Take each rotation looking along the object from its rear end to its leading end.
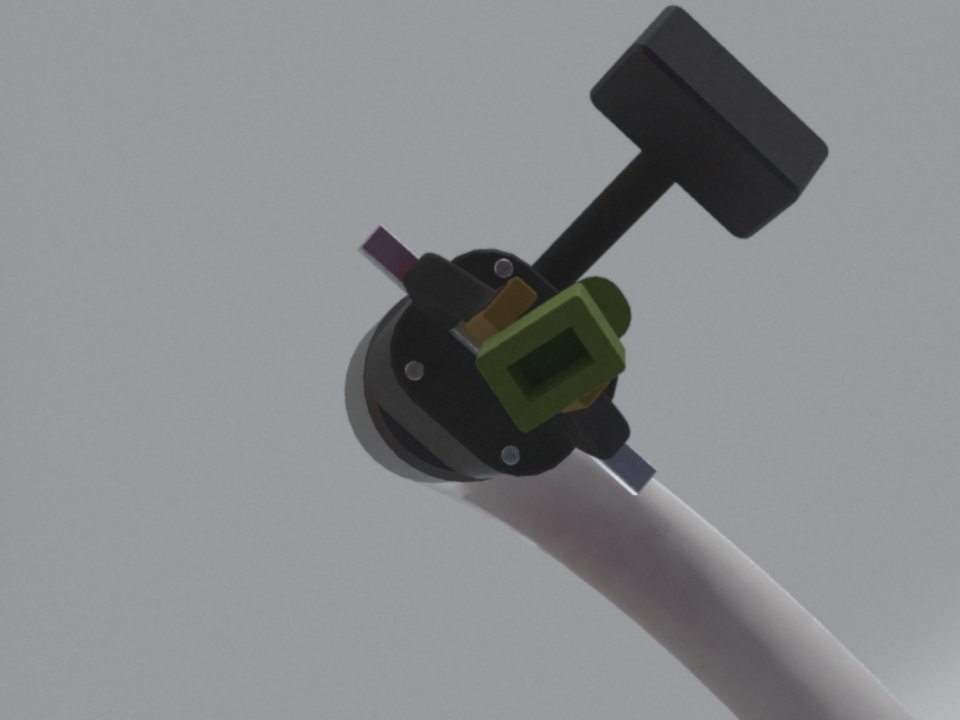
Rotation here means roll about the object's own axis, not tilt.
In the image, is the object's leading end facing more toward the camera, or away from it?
toward
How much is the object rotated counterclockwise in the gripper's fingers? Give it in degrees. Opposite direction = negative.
15
